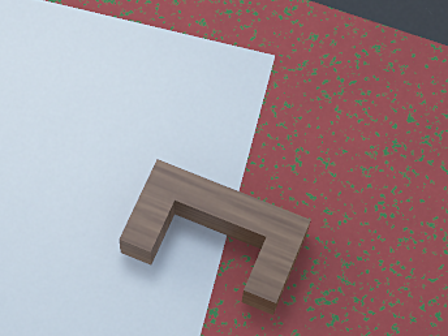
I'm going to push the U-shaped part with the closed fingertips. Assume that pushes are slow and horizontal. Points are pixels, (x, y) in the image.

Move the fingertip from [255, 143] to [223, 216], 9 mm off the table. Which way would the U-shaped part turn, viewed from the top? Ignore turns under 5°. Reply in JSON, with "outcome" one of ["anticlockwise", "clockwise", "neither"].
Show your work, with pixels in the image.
In the image, it goes mostly down.
The center of mass is at [218, 227].
The push's line passes through the center of mass.
Pushing down, through the center of mass, slides it with almost no turn.
Answer: {"outcome": "neither"}
